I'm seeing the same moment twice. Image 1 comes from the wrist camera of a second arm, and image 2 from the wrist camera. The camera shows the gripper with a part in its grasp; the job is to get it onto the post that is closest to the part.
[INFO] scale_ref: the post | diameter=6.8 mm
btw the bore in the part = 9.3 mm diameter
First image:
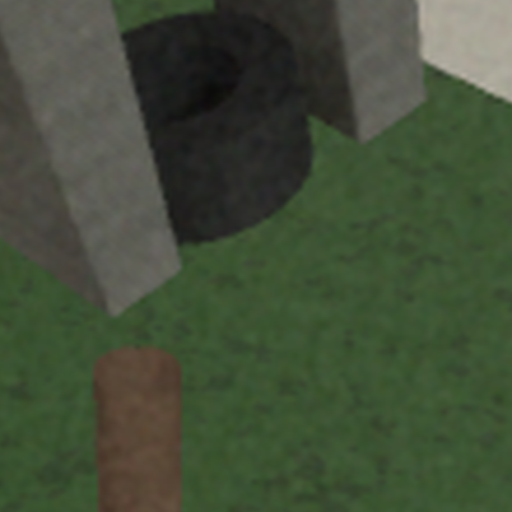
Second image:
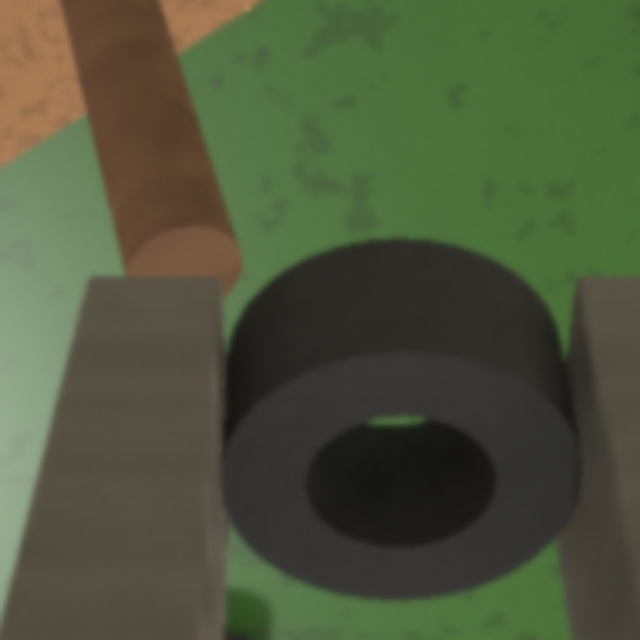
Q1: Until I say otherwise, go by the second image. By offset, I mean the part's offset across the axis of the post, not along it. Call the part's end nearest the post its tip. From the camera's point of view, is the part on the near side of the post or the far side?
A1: The near side.
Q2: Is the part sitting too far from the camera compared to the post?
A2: No
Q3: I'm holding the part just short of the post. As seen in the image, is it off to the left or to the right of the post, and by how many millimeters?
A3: To the right, 9.3 mm
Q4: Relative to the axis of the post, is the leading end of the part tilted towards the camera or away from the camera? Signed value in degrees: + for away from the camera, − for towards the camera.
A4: 4
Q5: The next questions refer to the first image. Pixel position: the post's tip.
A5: (137, 370)
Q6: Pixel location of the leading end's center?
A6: (201, 172)
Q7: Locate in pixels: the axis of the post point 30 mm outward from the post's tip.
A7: (129, 12)
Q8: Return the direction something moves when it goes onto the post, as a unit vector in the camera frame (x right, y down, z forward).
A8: [0.02, 0.75, 0.66]
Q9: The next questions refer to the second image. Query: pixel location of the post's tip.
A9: (185, 271)
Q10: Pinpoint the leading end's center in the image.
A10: (393, 362)
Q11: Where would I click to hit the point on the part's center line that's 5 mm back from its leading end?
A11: (397, 433)
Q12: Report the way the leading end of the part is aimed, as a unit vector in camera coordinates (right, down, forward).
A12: [0.00, -0.59, 0.81]
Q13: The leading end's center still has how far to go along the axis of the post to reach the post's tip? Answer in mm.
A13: 12.9 mm
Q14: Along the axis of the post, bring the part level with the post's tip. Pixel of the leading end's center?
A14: (332, 207)
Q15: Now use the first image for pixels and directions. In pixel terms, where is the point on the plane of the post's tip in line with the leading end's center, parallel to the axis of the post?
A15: (200, 314)
